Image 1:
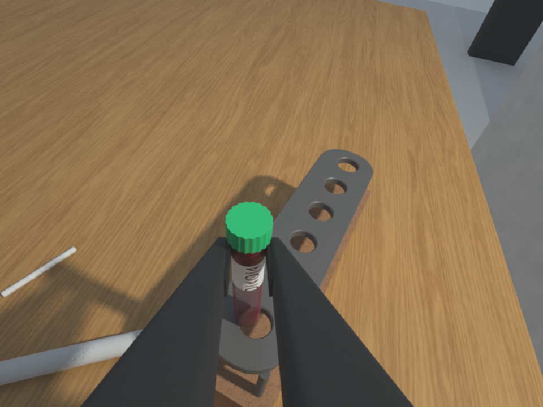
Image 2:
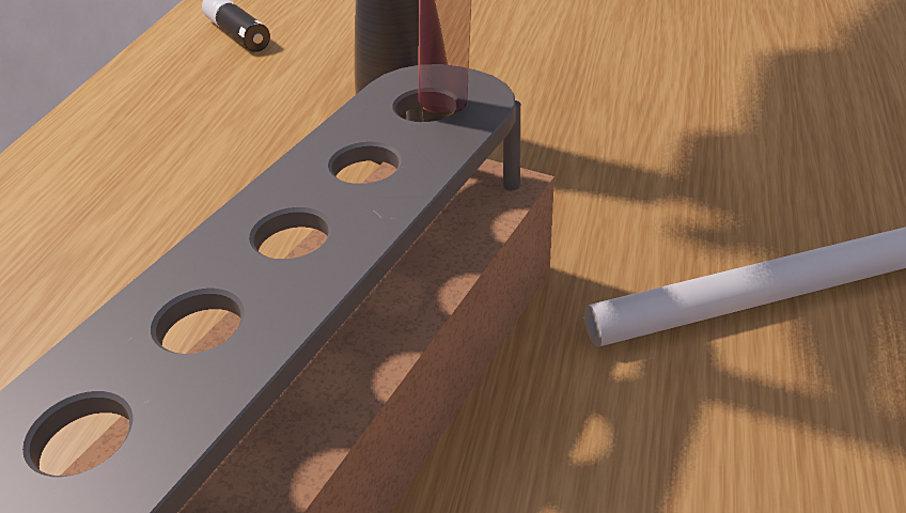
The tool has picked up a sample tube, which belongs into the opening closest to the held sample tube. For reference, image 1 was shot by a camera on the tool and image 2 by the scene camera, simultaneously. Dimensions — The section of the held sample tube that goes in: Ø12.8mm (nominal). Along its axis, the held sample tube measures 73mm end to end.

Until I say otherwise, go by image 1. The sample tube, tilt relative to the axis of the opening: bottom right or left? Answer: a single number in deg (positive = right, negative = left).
+4

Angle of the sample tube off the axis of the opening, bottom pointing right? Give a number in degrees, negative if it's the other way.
+4

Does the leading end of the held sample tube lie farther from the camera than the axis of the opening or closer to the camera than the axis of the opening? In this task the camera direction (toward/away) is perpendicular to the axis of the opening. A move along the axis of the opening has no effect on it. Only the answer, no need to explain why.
Farther

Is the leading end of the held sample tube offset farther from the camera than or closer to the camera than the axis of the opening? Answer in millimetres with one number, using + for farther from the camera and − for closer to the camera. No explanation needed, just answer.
+1.9

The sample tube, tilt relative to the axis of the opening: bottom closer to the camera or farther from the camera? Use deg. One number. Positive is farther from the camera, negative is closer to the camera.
+3

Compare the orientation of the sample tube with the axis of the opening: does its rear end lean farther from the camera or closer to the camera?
Closer
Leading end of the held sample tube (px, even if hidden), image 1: [246, 314]
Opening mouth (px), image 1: [255, 321]
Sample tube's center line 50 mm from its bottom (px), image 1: [248, 258]
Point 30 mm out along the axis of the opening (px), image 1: [262, 289]
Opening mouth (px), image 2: [425, 104]
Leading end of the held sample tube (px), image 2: [442, 103]
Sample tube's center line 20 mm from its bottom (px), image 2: [444, 30]
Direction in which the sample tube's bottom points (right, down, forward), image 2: [-0.03, 0.78, 0.62]
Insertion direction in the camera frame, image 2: [0.04, 0.76, 0.65]
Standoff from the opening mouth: 1.5 mm
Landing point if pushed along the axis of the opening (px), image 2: [443, 108]
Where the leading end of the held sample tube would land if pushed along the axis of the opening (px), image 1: [246, 315]

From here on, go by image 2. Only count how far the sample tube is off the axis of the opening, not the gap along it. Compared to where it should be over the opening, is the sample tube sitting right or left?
right

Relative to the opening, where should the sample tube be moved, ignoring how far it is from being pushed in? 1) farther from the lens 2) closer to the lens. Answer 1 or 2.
1

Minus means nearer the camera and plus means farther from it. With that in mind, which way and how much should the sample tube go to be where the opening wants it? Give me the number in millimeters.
+2.9 mm
